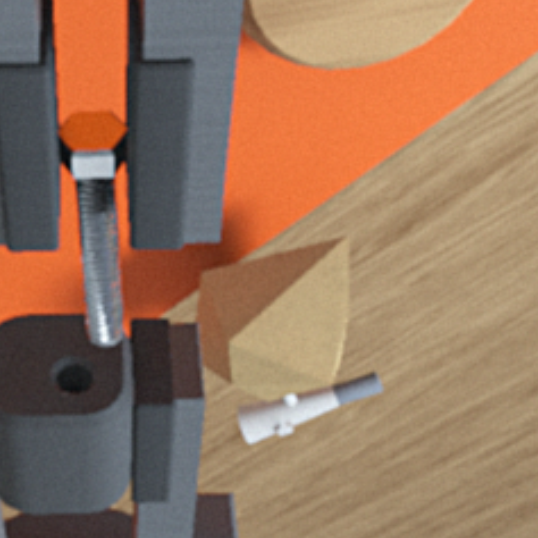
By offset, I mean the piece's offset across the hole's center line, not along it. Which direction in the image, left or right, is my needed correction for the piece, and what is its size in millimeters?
Left, 5.3 mm
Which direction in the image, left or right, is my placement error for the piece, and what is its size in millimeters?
Right, 5.3 mm
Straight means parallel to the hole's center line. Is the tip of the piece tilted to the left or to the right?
The tip is tilted to the right.
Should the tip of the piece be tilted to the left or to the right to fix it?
The tip should be tilted to the left.
